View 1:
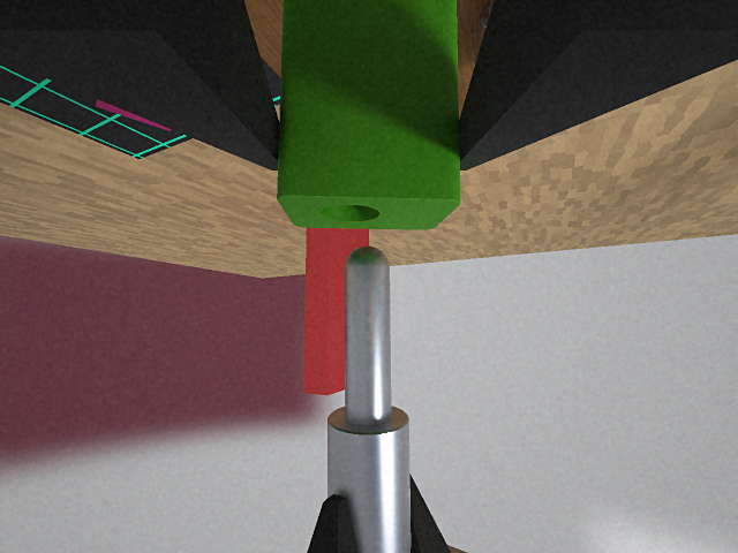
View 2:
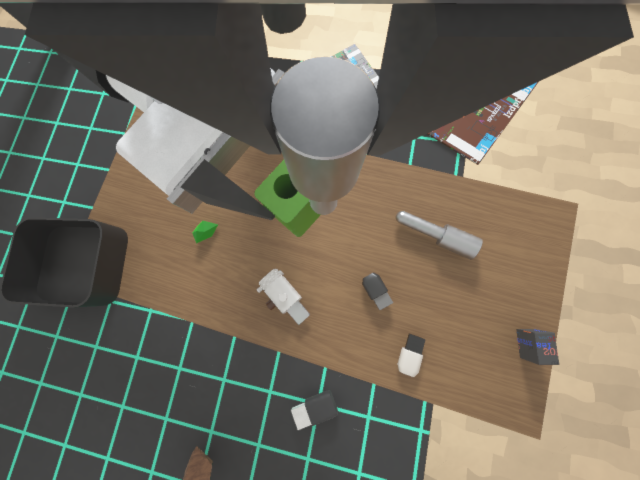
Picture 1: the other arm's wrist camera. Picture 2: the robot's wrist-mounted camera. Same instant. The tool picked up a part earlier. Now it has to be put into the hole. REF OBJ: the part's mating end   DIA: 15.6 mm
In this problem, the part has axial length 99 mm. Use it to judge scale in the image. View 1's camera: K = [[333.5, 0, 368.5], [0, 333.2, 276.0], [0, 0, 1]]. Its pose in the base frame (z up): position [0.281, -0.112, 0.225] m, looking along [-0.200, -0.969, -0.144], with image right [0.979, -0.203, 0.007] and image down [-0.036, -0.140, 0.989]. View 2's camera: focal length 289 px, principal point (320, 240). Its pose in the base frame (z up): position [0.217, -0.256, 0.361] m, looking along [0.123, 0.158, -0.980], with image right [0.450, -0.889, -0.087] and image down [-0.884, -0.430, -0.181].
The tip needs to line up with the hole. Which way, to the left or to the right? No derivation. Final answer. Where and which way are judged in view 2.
Left
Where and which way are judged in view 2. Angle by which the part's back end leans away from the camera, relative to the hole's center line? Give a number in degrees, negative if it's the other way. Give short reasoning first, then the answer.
Tip at (323, 204)
50 mm back along its center line: (324, 174)
If it were straight, that would be at (318, 172)
The difference has a component of 3.9 px nearer to the camera
At about 2.3 px/mm, that's 3.9 / 2.3 = 1.7 mm
Its back end leans asin(1.7 / 50) = 2° that way, so its tip points further from the camera
So: -2
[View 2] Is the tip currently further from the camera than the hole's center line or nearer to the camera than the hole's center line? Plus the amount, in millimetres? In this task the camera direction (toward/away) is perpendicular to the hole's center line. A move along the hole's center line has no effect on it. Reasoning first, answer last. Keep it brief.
View 2: tip at (323, 204), hole at (286, 186)
View 1: tip at (367, 246), hole at (350, 213)
Let g be the gap along the axis, d the offset away from view 2's camera, and s the offset to the right in view 2
s ≈ 17.3 mm
In view 2 it looks -19.1 mm out along the axis: 0.36 g + 0.93 d - 0.12 s = -19.1
In view 1 it looks 11.0 mm out along the axis: 0.96 g - 0.24 d + 0.13 s = 11.0
Solving: g = 4.1 mm, d = -19.9 mm
So: Nearer, 19.9 mm
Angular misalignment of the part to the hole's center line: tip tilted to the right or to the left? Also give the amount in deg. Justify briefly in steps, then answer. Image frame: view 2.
Tip at (323, 204)
50 mm back along its center line: (324, 174)
If it were straight, that would be at (318, 172)
The difference has a component of 4.4 px to the right
At about 2.41 px/mm, that's 4.4 / 2.41 = 1.8 mm
Its back end leans asin(1.8 / 50) = 2° that way, so its tip points to the left
So: Left, 2°
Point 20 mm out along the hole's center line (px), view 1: (349, 288)
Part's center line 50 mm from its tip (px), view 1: (368, 393)
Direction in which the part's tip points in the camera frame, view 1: [-0.01, -1.00, 0.05]
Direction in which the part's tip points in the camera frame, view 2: [0.01, 0.12, 0.99]
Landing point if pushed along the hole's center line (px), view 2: (323, 206)
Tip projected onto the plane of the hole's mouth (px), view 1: (367, 235)
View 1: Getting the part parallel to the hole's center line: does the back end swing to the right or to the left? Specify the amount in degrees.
Left, 1°
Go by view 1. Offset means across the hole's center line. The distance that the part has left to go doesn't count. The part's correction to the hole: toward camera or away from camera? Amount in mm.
Toward camera, 25.8 mm.
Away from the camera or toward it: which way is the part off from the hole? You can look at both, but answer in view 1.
away
